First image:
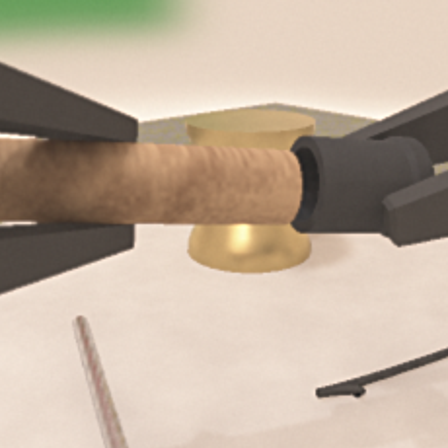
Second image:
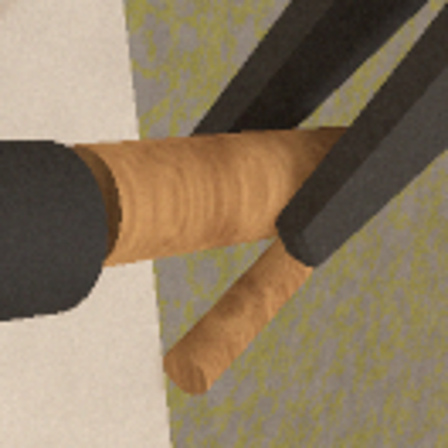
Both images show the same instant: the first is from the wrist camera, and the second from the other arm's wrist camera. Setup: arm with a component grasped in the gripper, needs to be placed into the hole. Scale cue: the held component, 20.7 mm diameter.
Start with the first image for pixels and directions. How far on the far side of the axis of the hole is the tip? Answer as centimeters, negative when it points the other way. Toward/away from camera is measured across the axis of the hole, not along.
-0.25

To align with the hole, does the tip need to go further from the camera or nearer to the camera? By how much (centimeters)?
further, 0.25 cm

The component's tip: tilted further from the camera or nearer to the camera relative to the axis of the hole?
further

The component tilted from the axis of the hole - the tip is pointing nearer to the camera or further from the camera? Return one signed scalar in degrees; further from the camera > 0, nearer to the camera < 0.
2

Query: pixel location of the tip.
(284, 187)

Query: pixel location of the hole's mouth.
(302, 184)

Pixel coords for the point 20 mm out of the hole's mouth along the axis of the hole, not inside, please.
(235, 182)

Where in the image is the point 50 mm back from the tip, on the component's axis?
(104, 182)

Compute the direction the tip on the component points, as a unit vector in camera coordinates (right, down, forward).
[0.96, 0.03, 0.29]

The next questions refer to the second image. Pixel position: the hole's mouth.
(46, 227)

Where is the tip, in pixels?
(77, 208)

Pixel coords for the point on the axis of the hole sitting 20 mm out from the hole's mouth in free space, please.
(132, 219)

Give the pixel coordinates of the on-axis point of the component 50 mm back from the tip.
(265, 184)

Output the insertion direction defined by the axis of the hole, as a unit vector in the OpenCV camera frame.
[-0.75, 0.07, -0.66]

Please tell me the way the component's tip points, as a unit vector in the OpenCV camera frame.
[-0.76, 0.11, -0.65]

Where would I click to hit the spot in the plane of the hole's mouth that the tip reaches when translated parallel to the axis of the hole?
(46, 210)

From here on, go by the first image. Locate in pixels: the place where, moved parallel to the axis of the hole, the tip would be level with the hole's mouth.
(306, 188)
